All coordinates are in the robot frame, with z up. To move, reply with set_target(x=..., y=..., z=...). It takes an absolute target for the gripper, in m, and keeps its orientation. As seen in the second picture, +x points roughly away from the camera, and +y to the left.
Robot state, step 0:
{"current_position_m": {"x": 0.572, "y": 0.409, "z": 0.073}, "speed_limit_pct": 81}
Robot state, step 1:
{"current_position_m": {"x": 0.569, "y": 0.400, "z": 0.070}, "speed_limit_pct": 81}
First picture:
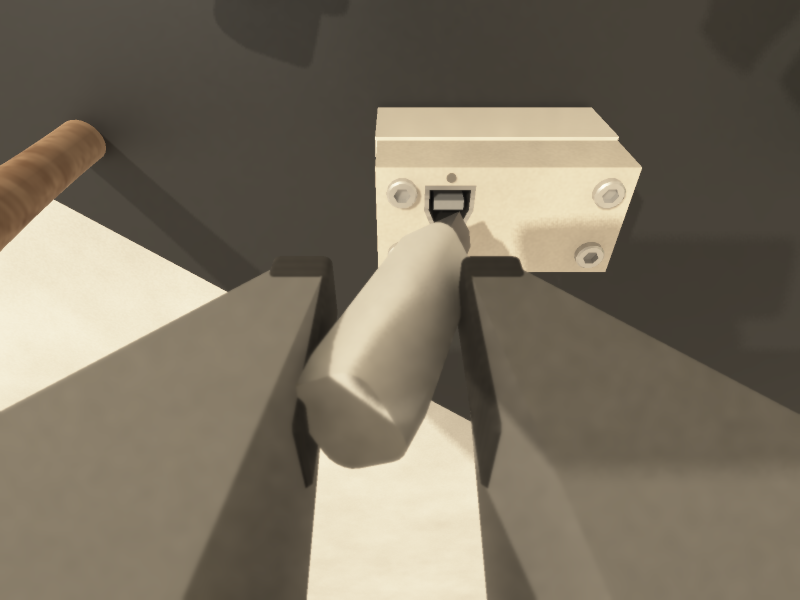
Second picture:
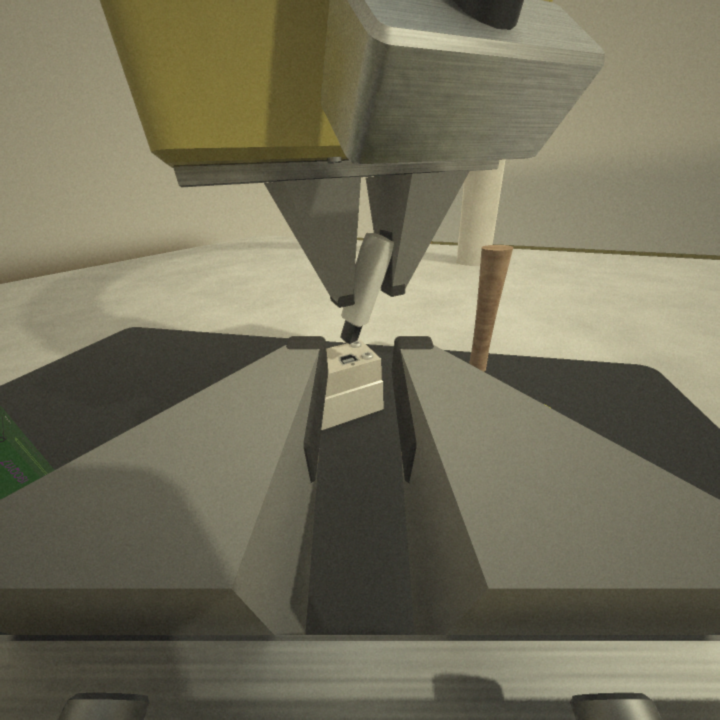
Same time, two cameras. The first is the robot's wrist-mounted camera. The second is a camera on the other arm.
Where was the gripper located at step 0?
{"x": 0.572, "y": 0.409, "z": 0.073}
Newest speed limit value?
81%
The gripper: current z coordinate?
0.070 m
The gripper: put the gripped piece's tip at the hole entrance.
set_target(x=0.569, y=0.401, z=0.058)
